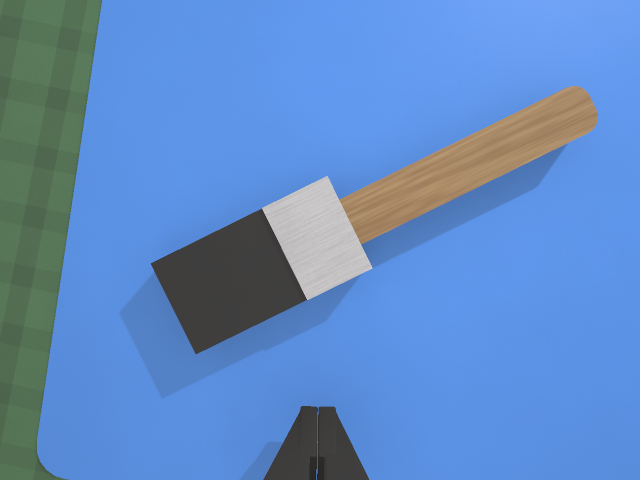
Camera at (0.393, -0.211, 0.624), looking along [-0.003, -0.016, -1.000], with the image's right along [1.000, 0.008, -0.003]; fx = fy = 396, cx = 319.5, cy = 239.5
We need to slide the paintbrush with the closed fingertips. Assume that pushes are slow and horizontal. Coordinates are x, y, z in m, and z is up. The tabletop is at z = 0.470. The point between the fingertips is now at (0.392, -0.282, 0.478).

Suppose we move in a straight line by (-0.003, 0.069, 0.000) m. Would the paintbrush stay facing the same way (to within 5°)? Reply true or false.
false
